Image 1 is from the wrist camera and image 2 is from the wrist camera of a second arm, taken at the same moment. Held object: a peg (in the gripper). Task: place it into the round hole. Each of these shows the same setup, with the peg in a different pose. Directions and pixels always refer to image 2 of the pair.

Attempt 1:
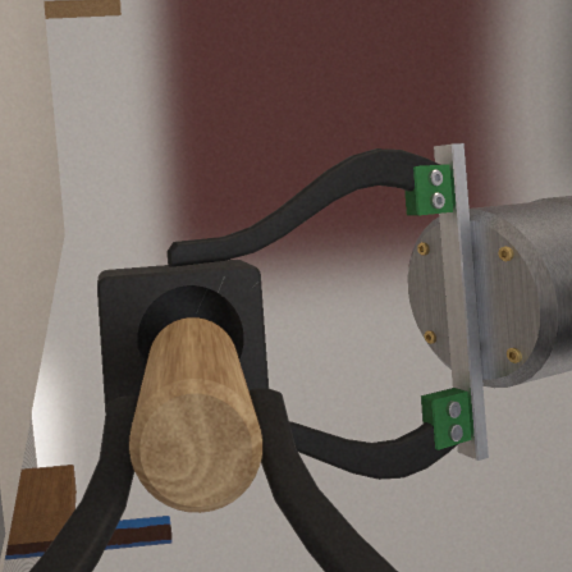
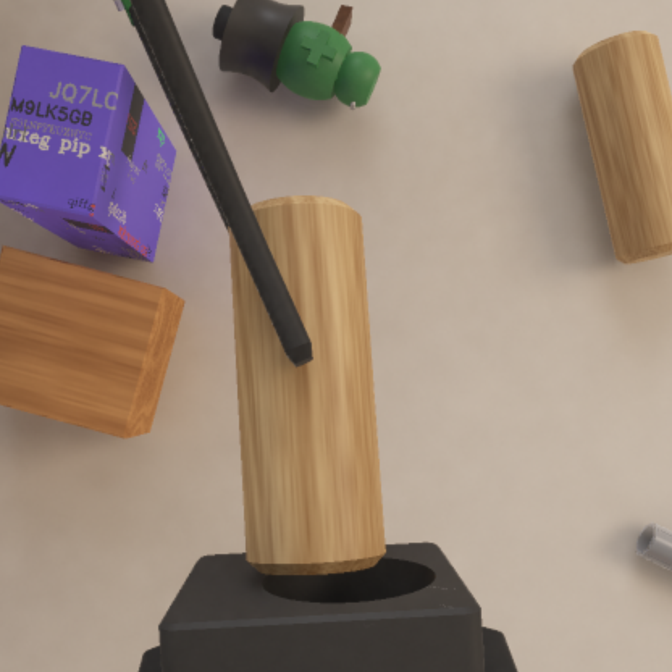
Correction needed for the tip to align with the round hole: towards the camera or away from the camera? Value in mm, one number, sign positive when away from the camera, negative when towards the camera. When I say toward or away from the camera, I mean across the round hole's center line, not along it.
-0.1
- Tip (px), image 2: (316, 567)

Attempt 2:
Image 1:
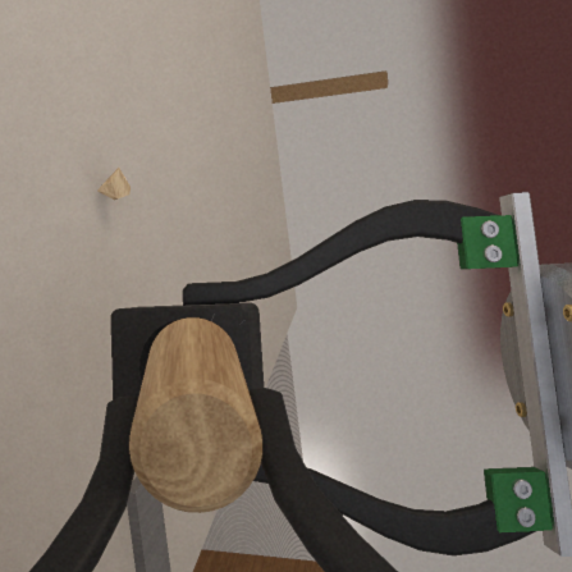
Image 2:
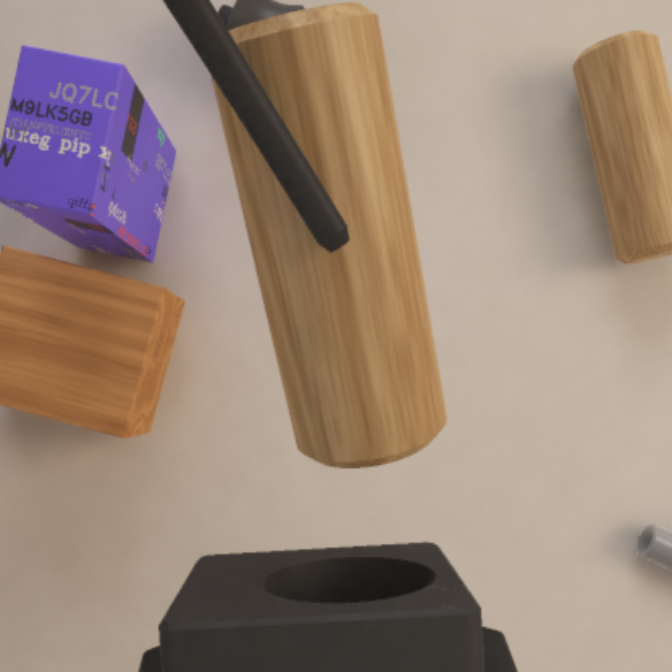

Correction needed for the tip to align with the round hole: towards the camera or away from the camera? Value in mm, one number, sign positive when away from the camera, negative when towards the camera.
9.9
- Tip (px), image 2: (373, 440)

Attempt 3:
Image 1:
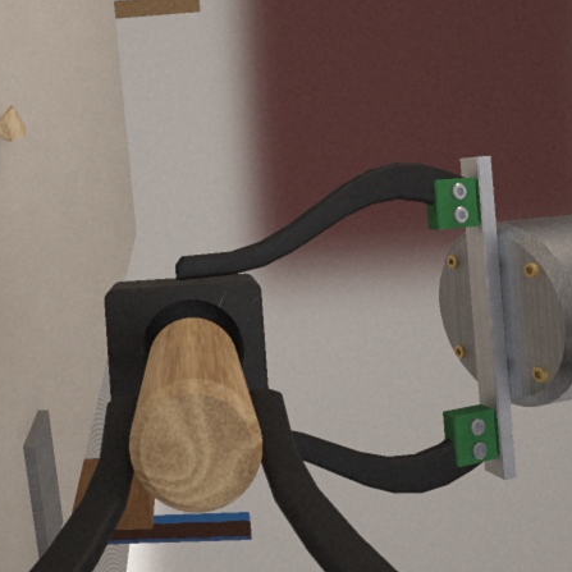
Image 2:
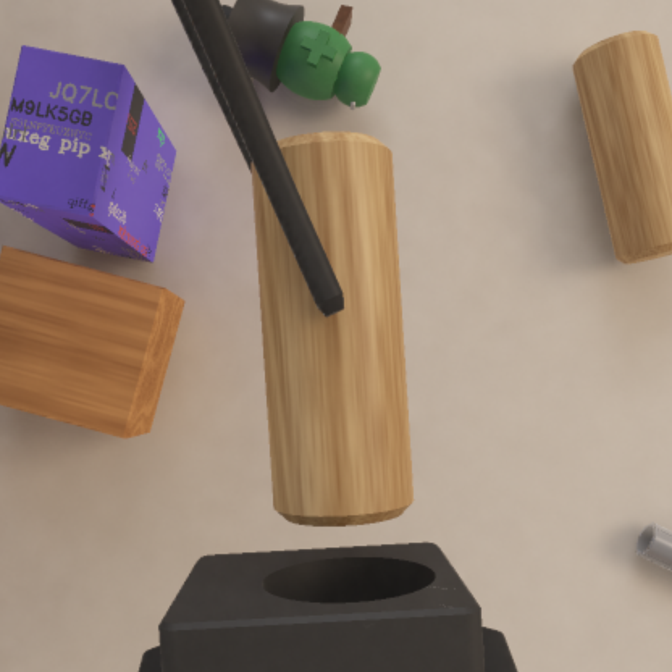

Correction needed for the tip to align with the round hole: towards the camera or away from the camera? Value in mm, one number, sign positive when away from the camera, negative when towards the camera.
0.0
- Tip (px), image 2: (344, 514)
